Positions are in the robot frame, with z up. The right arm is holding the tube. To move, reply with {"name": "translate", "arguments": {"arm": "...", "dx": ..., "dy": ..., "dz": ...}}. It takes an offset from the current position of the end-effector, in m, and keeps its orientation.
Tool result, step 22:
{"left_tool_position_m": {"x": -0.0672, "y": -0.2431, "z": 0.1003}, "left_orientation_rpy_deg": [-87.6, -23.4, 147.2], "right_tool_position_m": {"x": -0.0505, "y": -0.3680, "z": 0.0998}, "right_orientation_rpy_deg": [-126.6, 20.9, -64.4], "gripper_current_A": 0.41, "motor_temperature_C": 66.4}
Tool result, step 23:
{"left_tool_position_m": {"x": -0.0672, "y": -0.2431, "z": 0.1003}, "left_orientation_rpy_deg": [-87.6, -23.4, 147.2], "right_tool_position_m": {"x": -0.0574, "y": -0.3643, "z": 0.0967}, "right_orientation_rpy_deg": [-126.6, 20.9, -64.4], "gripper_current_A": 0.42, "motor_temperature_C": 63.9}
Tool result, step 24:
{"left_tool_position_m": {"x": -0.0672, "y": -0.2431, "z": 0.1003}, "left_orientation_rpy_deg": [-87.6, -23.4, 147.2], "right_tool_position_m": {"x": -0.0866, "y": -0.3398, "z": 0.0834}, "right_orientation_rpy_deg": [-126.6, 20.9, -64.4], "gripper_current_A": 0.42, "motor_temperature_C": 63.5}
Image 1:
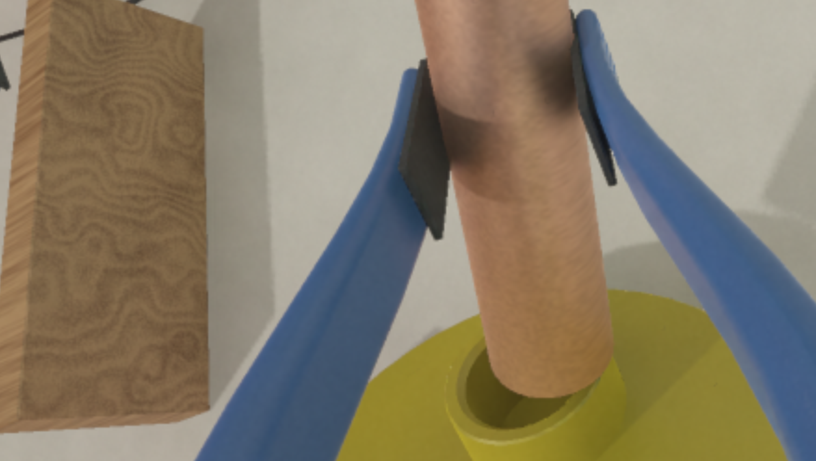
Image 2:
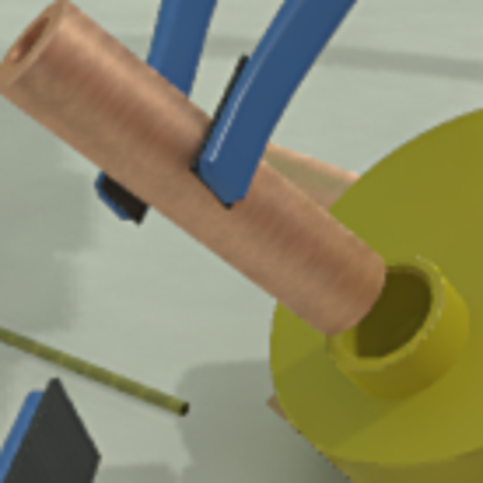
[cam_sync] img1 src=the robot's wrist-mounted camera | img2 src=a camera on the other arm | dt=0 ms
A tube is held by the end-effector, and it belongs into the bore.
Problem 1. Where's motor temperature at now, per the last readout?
63.5 C

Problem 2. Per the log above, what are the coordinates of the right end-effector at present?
{"x": -0.0866, "y": -0.3398, "z": 0.0834}

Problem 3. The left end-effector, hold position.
{"name": "translate", "arguments": {"arm": "left", "dx": 0.0000, "dy": 0.0000, "dz": 0.0000}}
